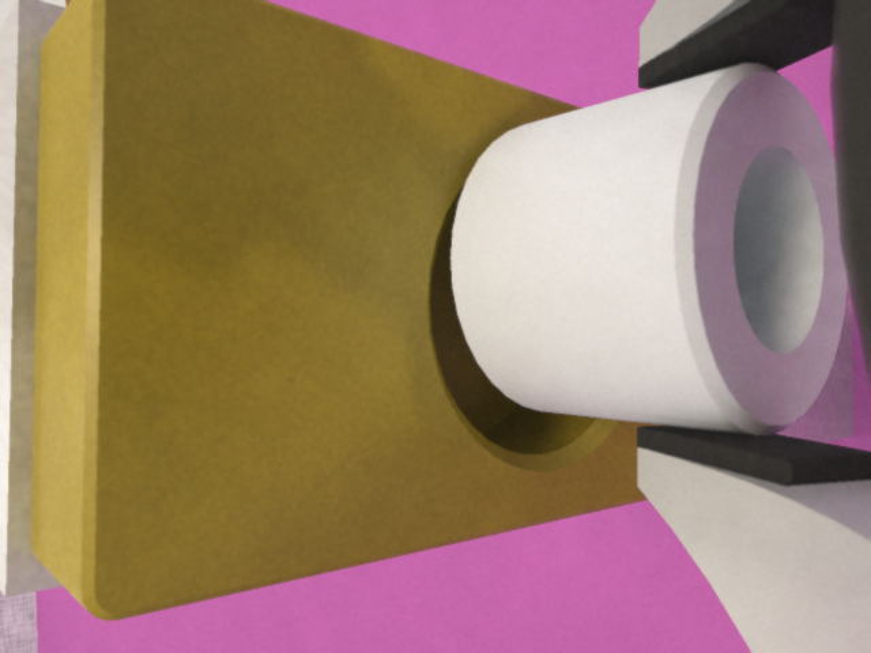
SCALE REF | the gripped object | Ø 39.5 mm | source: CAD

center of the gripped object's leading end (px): (556, 268)
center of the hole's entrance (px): (552, 308)
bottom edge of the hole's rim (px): (562, 453)
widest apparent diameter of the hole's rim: 294 px
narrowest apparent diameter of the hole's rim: 196 px
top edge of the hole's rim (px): (541, 161)
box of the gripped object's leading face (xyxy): [452, 123, 636, 411]
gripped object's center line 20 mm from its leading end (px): (690, 257)
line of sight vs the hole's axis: 49°
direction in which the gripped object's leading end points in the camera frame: [-0.66, 0.00, 0.75]
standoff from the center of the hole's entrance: 0.8 mm
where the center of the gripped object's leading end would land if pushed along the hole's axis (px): (551, 268)
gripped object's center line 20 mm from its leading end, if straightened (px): (687, 254)

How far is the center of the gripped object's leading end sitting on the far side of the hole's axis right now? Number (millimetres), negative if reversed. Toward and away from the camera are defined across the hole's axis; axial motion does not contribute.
+0.5

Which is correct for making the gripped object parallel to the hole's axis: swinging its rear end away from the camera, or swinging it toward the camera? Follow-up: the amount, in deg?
toward, 1°

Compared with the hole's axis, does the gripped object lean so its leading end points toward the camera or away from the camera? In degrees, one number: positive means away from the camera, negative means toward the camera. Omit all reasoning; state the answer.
-1

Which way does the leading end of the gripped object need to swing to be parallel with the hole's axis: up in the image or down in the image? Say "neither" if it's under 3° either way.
neither
